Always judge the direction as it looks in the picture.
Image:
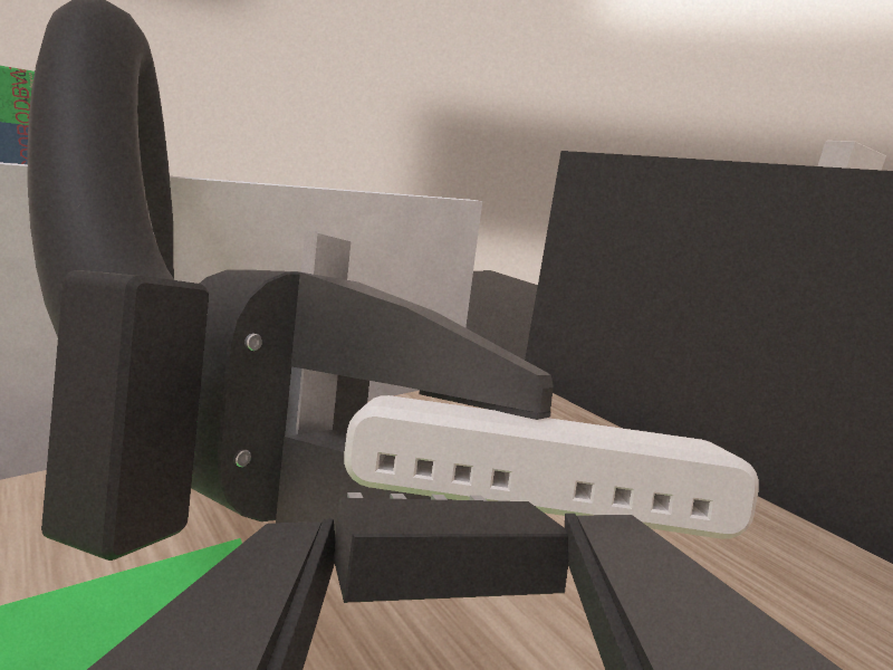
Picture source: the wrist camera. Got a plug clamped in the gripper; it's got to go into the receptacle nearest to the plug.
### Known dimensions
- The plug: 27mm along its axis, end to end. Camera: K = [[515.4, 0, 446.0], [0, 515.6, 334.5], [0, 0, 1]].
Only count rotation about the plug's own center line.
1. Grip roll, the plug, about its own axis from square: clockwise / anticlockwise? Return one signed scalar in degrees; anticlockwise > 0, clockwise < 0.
-9
